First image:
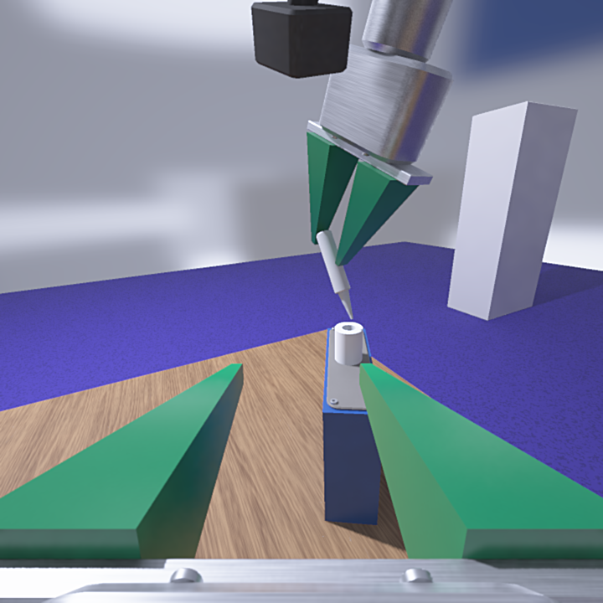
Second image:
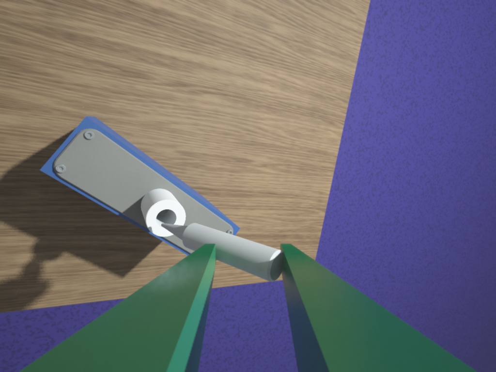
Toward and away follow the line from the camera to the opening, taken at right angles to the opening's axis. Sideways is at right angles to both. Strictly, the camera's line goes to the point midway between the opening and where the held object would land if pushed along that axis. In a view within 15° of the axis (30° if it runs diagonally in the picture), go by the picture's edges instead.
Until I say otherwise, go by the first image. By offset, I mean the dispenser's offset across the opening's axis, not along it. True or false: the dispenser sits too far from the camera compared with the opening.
False
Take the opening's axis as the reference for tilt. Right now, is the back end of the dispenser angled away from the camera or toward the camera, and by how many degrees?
Away from the camera, 20 degrees
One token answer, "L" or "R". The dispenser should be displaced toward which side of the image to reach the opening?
L
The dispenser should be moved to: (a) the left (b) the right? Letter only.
a
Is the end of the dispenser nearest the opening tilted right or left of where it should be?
right
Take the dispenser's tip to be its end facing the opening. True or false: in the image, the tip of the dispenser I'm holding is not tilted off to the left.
True
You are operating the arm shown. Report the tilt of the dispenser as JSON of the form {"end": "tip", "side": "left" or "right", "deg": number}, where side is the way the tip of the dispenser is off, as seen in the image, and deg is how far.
{"end": "tip", "side": "right", "deg": 19}
